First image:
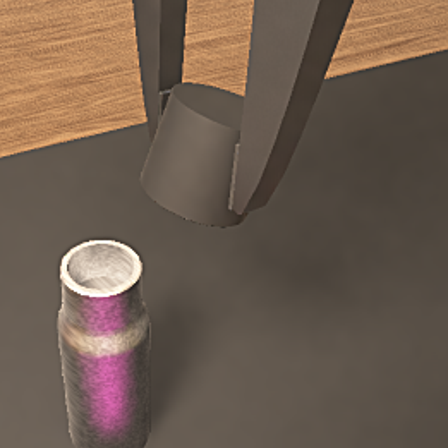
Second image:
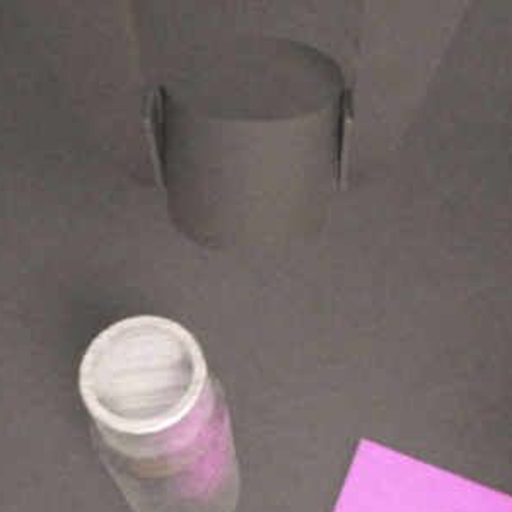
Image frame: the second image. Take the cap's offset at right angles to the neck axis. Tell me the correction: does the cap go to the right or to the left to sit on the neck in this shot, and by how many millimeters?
To the left, 32 millimeters
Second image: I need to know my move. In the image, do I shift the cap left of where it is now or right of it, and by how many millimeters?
Left of it, 32 mm
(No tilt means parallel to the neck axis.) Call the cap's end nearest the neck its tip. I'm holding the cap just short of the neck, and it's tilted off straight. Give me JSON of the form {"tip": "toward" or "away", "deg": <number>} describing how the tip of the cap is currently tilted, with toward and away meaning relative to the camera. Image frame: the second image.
{"tip": "toward", "deg": 18}
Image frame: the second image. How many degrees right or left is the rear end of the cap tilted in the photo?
8° right.
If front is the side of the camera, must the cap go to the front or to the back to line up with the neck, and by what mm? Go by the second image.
To the front, 14 mm.
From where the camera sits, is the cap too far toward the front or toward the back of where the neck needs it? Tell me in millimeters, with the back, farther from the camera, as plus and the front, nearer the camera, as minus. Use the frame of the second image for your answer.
+14 mm
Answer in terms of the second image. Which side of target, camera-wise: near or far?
Far.
